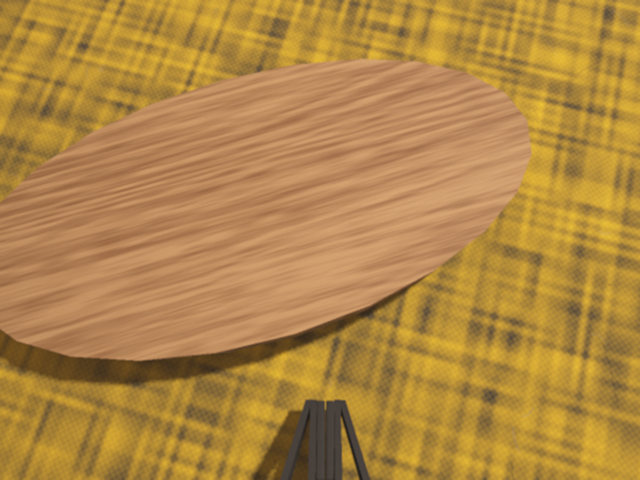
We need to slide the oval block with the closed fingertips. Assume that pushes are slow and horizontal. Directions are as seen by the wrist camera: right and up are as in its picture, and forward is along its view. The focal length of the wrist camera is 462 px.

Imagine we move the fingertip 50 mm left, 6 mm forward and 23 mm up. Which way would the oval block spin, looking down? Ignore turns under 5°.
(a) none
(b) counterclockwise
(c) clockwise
c

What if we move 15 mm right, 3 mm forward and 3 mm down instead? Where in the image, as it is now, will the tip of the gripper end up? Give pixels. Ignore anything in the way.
[377, 408]
